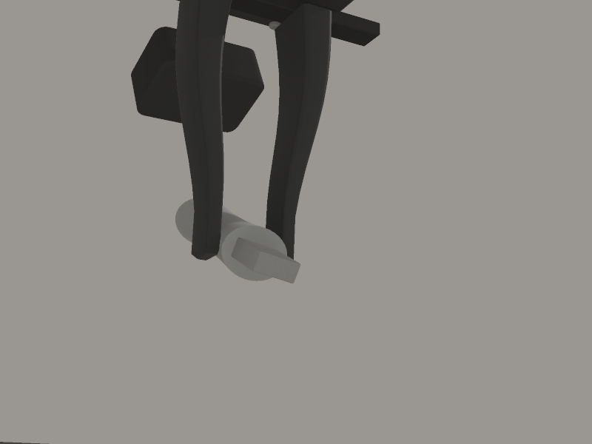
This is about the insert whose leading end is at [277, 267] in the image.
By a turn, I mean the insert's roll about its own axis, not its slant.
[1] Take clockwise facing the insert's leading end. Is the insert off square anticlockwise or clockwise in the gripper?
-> Clockwise

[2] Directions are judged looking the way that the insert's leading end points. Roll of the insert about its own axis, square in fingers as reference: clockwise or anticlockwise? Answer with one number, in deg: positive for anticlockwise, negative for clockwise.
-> 8

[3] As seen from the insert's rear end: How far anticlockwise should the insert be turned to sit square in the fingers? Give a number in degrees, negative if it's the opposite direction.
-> -8

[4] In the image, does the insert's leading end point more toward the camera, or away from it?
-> Toward

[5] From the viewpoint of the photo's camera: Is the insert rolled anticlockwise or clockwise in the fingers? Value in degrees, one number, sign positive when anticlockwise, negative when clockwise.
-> -8
